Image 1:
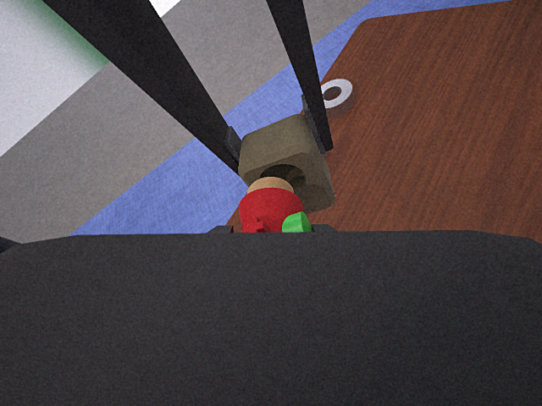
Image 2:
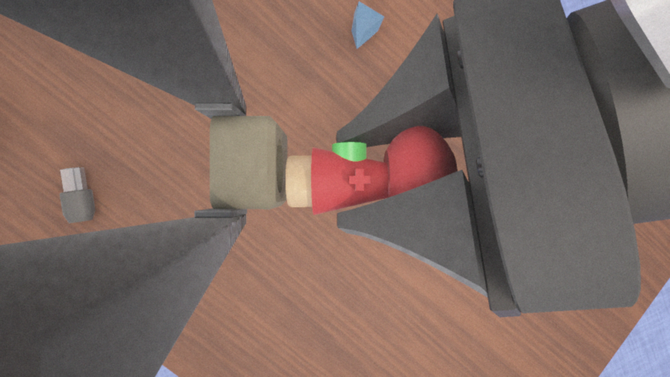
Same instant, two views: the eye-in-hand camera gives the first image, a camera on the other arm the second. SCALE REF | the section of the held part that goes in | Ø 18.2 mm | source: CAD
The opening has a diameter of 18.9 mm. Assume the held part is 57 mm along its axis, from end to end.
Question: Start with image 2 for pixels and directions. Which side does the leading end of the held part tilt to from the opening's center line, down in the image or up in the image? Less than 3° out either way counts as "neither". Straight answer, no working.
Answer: neither

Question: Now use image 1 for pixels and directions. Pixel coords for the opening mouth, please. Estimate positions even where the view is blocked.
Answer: (282, 182)

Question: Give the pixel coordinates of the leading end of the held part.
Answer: (270, 192)

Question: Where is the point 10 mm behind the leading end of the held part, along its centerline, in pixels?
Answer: (270, 212)

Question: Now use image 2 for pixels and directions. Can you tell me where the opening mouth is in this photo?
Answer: (279, 166)

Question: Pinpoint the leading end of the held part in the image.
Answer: (288, 181)

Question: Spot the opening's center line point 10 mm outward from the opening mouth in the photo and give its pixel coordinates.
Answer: (308, 166)

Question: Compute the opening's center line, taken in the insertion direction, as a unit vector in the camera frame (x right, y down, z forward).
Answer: [-1.00, 0.00, -0.01]

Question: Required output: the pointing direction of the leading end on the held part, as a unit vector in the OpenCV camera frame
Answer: [-1.00, 0.01, 0.01]

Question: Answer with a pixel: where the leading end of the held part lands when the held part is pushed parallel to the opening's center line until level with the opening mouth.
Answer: (280, 181)

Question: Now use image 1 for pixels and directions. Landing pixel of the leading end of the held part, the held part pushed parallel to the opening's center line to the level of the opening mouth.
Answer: (270, 186)

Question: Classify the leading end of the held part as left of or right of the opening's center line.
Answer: Left

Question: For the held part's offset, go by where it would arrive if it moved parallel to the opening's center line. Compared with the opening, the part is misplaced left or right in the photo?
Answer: Left

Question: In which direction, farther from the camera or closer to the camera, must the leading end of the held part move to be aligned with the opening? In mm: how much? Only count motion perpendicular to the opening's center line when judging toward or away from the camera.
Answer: 2.5 mm closer
